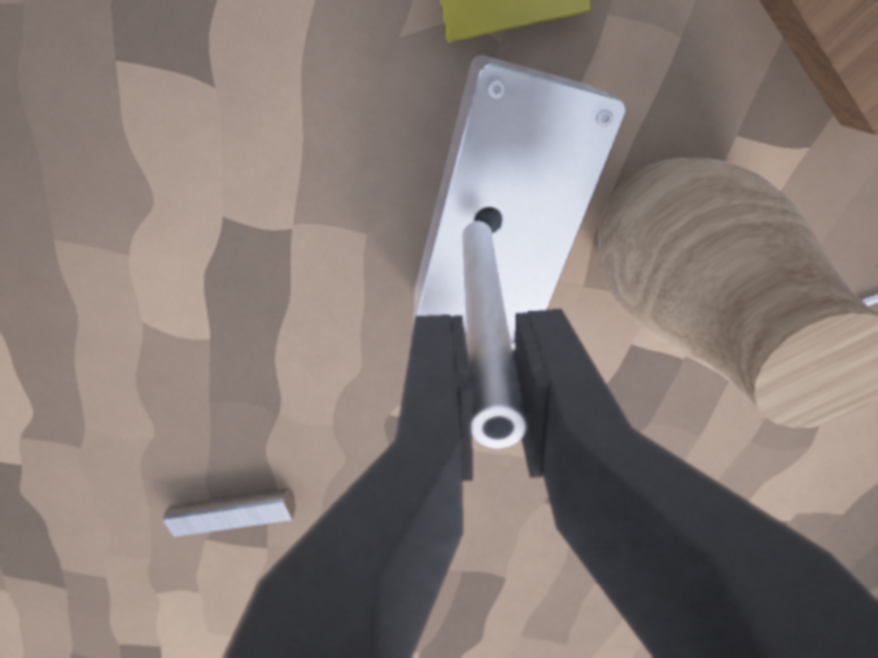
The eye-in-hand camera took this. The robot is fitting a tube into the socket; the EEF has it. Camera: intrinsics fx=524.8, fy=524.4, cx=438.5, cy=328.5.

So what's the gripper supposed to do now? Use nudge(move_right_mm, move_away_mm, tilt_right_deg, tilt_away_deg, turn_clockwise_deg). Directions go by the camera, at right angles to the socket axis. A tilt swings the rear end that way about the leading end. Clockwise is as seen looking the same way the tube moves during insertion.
nudge(4.3, 2.4, 2, 1, 0)
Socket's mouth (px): (488, 221)
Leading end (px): (476, 235)
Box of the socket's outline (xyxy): [474, 207, 502, 234]
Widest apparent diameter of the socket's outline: 29 px
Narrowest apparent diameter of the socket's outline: 27 px
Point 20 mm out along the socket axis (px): (495, 246)
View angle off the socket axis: 21°
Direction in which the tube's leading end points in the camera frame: [0.02, -0.52, 0.85]
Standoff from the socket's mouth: 15 mm
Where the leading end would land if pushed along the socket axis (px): (472, 218)
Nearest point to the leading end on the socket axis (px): (493, 239)
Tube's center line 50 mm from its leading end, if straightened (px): (498, 329)
